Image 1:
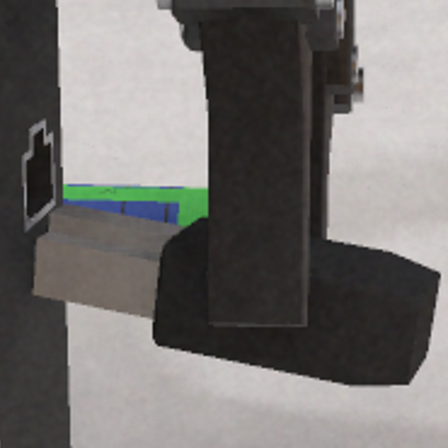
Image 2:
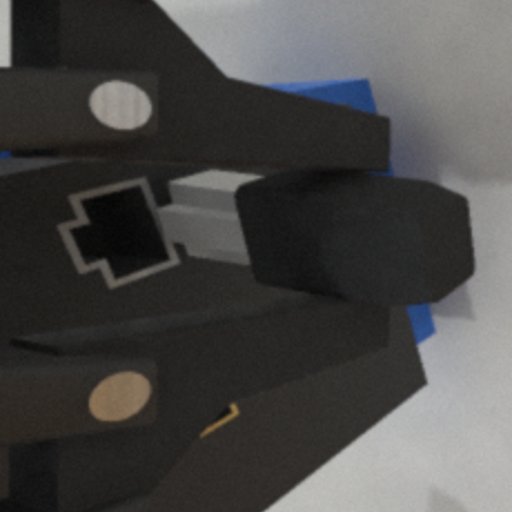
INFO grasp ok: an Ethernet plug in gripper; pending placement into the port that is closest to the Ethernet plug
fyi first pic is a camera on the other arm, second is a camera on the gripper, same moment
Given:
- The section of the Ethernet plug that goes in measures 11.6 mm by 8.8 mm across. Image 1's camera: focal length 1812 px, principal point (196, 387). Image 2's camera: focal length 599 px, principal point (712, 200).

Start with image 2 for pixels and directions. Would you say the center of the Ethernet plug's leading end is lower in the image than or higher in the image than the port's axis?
Higher
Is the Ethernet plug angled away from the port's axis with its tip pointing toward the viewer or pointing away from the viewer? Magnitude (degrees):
Toward, 9°
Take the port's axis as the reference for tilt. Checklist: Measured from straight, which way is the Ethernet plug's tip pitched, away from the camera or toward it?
The tip is pitched 9° toward the camera.
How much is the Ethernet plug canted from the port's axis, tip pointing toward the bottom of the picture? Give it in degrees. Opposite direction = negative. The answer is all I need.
-4
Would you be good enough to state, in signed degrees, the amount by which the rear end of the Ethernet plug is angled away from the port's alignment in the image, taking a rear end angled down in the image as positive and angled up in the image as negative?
+4°
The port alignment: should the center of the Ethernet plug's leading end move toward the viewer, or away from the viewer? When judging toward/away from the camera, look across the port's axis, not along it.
Toward
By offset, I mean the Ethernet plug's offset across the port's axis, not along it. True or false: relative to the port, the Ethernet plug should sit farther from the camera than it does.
False
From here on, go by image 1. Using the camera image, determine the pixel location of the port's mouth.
(39, 181)
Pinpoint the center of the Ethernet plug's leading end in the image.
(52, 254)
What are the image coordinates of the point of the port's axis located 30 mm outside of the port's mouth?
(302, 189)
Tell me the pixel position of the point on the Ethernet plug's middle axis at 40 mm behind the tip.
(392, 321)
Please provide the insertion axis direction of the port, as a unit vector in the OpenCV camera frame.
[-0.99, -0.05, 0.16]
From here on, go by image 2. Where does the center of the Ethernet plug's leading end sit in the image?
(199, 211)
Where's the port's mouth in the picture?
(127, 231)
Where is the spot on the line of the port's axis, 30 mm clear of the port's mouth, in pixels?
(270, 243)
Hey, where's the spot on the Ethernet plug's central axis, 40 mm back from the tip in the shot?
(427, 244)
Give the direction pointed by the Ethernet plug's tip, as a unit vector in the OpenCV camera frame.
[-0.97, -0.11, 0.20]
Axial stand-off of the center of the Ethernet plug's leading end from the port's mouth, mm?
1.2 mm
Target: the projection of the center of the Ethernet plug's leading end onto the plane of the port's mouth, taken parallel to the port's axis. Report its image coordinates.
(194, 211)
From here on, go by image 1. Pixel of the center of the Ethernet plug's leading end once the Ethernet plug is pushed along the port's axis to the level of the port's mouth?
(41, 253)
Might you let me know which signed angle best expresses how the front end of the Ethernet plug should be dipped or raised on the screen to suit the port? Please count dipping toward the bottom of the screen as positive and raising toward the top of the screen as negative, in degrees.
+8°
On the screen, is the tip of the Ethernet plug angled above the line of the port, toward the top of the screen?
Yes
